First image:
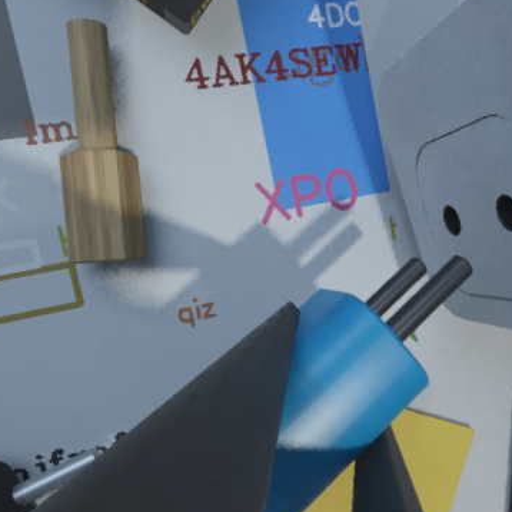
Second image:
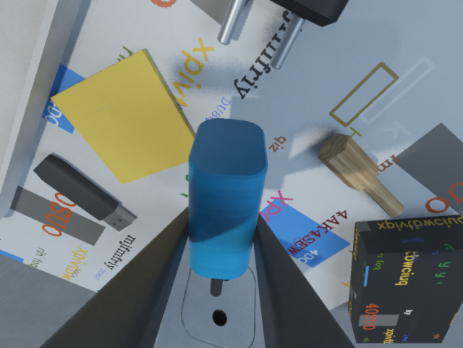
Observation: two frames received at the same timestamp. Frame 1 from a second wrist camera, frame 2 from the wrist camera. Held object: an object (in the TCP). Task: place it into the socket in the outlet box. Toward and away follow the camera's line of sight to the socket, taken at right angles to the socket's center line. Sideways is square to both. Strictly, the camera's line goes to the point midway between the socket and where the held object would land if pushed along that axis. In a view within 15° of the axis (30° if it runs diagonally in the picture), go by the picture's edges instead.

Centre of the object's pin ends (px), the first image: [440, 263]
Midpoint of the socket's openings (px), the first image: [477, 217]
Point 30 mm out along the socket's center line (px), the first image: [324, 272]
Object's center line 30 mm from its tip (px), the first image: [323, 376]
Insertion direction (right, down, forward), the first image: [0.90, -0.33, 0.27]
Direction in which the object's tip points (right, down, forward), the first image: [0.72, -0.67, 0.18]
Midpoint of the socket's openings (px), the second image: [222, 294]
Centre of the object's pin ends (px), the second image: [217, 270]
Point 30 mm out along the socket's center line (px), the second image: [260, 256]
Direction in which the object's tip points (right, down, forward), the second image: [-0.09, 0.81, 0.58]
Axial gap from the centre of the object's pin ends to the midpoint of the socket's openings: 0.7 cm
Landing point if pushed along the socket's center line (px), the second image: [210, 279]
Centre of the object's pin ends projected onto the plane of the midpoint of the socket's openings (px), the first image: [473, 251]
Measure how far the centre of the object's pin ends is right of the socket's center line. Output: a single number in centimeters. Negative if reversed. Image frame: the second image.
-0.8
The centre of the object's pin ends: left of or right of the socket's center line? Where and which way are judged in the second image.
Left
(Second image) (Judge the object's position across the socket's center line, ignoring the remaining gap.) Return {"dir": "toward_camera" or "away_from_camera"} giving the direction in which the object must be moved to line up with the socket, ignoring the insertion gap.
{"dir": "toward_camera"}
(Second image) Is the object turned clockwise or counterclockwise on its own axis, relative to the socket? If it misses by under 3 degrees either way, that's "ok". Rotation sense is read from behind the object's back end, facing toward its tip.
ok
